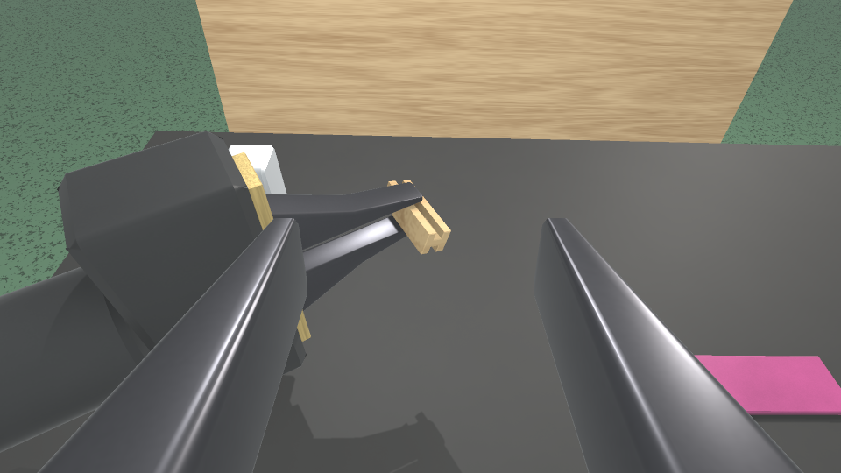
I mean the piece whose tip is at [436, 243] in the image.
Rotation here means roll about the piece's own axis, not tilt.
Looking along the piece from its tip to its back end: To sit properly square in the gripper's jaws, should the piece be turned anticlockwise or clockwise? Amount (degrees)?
Anticlockwise, 20°
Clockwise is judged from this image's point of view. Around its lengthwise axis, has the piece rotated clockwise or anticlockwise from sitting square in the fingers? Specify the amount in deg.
Clockwise, 20°
